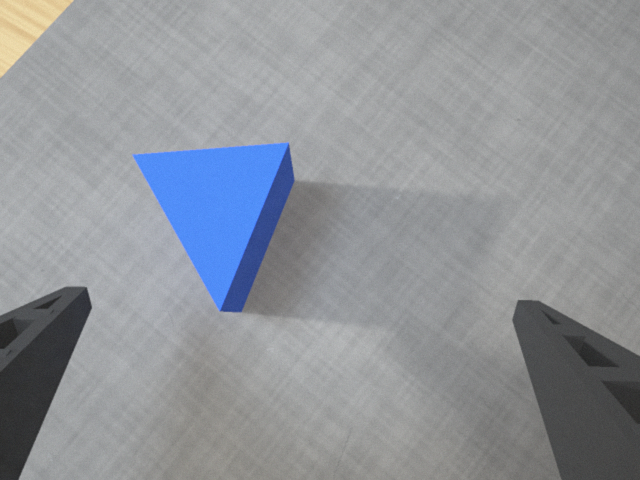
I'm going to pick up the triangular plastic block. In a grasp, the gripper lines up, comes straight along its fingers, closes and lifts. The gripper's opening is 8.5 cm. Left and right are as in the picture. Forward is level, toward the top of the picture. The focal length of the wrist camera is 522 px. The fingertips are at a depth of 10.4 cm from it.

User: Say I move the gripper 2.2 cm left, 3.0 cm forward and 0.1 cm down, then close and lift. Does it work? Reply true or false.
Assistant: false
